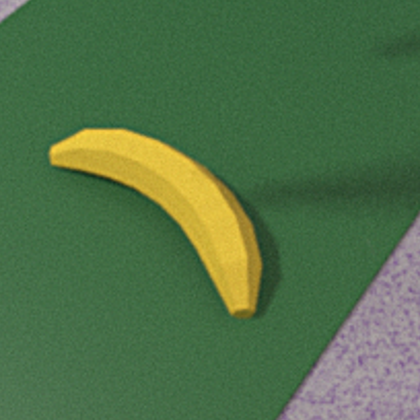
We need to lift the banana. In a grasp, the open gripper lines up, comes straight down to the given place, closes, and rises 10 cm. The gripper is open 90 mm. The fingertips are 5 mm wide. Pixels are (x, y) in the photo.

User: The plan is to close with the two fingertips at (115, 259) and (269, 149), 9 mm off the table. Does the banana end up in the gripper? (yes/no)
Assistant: yes
